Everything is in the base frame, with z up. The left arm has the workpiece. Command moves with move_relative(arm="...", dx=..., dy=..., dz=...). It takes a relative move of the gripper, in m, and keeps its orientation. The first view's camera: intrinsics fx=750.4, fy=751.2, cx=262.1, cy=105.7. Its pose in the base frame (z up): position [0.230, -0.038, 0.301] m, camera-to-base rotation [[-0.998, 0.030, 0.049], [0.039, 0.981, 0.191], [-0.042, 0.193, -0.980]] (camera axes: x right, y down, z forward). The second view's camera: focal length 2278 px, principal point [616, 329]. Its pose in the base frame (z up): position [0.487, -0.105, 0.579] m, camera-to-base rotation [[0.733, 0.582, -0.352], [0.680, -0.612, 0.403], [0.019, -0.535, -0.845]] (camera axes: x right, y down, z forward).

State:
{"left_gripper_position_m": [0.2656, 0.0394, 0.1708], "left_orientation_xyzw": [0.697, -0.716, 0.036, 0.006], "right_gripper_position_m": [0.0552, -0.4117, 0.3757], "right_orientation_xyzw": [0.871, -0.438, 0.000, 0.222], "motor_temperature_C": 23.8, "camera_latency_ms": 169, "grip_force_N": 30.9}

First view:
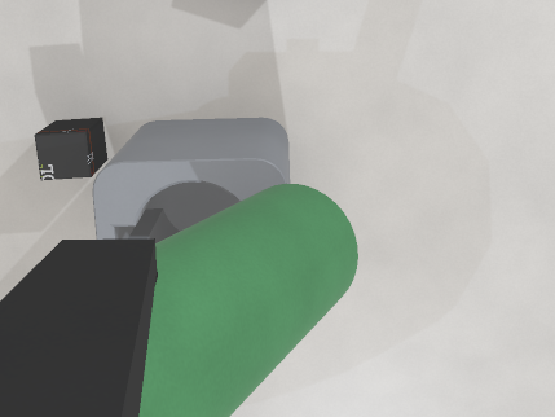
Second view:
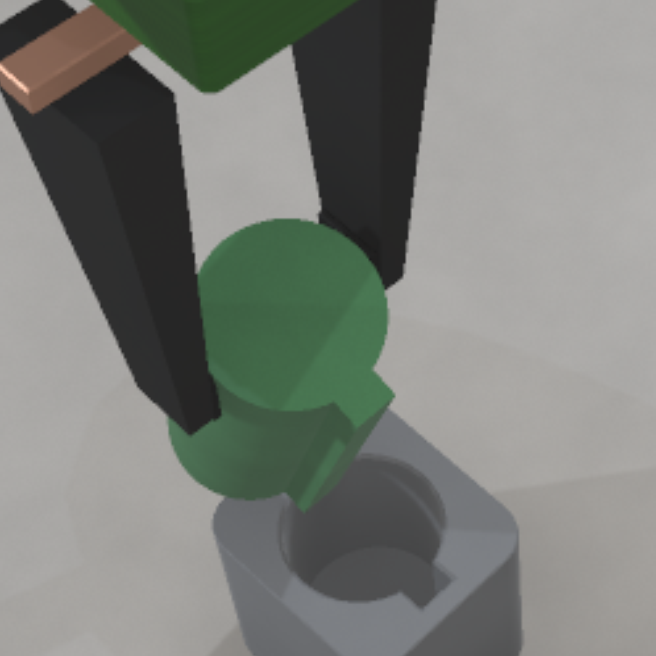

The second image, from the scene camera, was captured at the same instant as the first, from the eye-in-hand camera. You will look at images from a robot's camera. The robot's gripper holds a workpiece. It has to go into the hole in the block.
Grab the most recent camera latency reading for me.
169 ms
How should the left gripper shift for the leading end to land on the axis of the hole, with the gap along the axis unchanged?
move_relative(arm="left", dx=0.0339, dy=0.0045, dz=0.0000)
